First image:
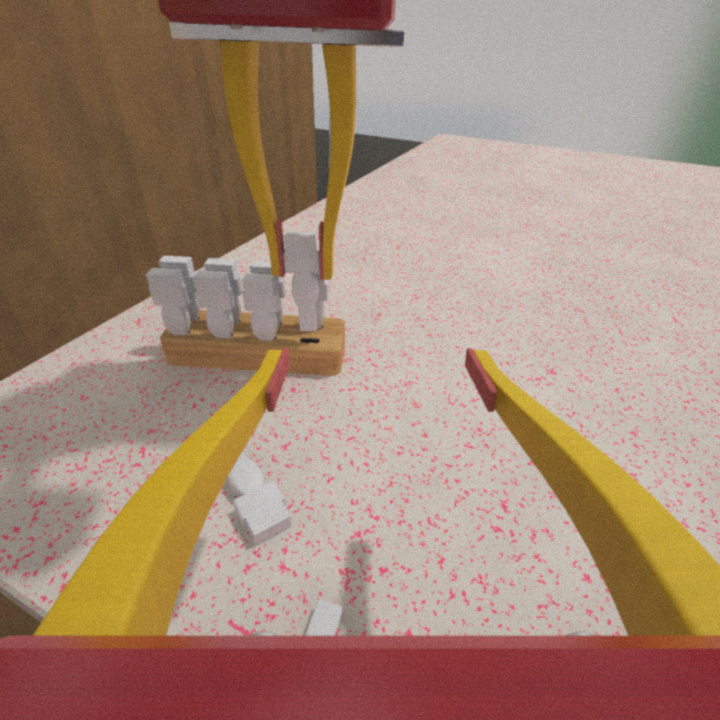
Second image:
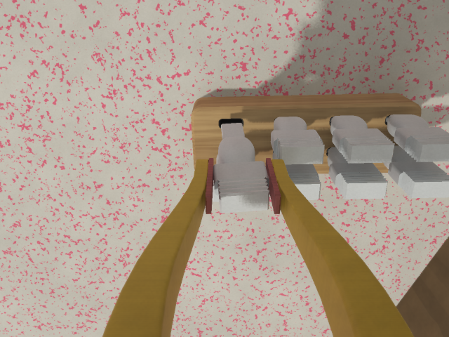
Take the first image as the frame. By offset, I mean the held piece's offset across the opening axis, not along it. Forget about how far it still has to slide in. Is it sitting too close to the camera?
Yes
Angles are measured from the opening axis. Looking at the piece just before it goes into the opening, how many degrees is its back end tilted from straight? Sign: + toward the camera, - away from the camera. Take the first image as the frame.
-10°
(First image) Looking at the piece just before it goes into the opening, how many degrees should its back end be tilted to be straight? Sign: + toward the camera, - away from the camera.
+10°
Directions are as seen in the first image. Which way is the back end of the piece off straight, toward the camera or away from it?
Away from the camera, by 10°.
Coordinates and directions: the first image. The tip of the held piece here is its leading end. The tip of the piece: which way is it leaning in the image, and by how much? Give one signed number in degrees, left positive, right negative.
-2°
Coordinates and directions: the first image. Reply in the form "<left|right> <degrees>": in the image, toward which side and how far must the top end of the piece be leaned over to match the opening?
right 2
